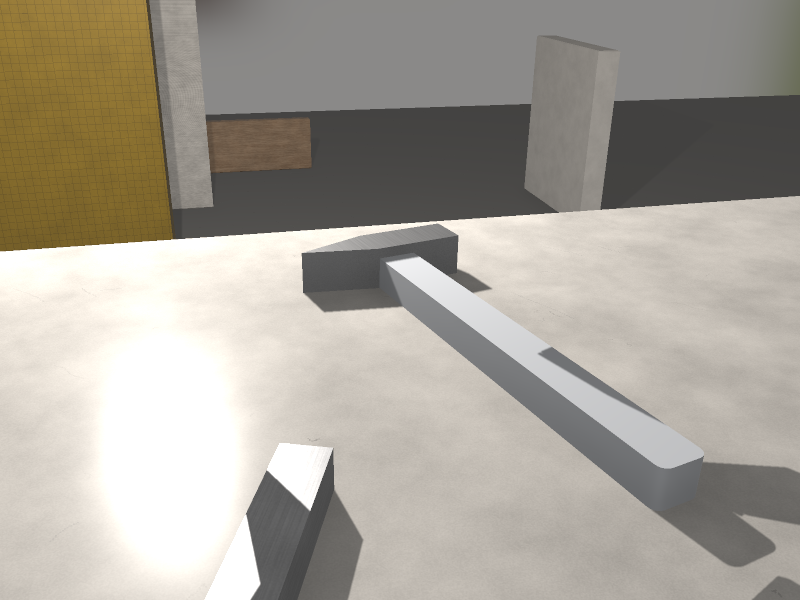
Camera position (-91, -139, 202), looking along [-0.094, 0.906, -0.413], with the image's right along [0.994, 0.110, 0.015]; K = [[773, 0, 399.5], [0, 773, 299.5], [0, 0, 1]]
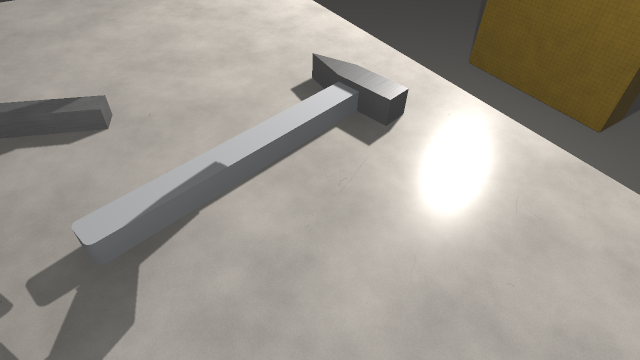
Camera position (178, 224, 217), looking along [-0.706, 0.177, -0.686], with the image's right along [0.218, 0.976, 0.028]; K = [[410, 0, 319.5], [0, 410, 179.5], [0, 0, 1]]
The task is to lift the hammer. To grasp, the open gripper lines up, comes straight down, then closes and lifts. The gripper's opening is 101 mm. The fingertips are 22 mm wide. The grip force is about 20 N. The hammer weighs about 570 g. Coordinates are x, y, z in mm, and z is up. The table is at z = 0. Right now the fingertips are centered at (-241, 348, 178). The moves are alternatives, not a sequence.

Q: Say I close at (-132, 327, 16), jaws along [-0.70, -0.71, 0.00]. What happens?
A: It's held firmly, and lifts cleanly.

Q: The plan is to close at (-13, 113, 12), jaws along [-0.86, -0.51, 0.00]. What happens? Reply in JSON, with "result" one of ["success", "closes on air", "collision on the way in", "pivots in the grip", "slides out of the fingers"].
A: {"result": "pivots in the grip"}
